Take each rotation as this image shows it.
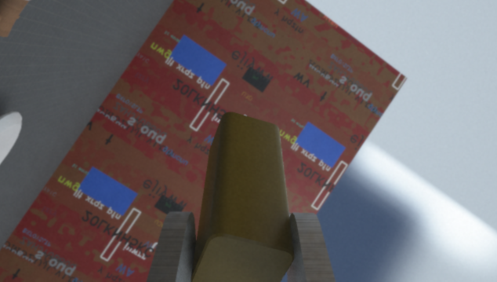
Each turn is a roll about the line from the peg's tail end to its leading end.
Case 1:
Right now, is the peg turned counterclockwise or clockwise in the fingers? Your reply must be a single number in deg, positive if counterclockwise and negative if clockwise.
-18
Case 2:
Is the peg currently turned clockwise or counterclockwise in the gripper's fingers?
clockwise
